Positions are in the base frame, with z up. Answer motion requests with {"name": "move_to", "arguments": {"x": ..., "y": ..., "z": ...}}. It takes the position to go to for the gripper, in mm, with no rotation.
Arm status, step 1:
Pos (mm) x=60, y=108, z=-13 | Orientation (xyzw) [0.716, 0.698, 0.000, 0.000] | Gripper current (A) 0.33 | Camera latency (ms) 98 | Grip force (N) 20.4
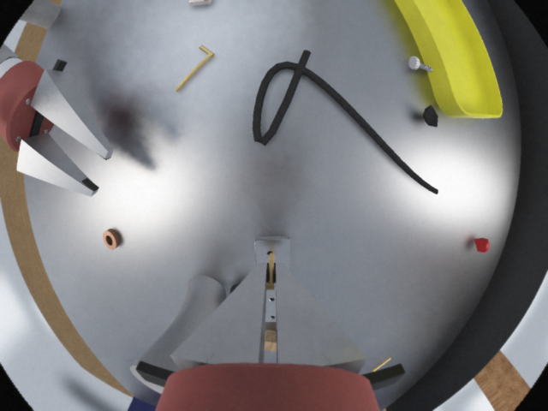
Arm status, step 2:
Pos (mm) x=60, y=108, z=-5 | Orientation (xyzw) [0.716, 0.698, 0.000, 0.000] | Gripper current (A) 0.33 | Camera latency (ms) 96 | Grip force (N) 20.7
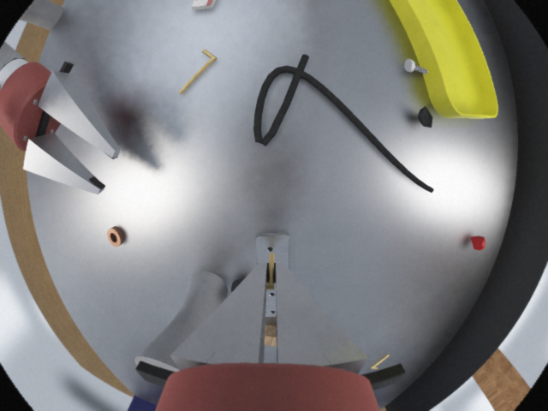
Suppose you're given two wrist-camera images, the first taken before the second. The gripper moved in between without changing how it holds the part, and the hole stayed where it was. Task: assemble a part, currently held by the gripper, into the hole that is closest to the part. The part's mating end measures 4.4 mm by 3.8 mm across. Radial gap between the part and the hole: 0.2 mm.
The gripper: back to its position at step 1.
{"name": "move_to", "arguments": {"x": 60, "y": 108, "z": -13}}
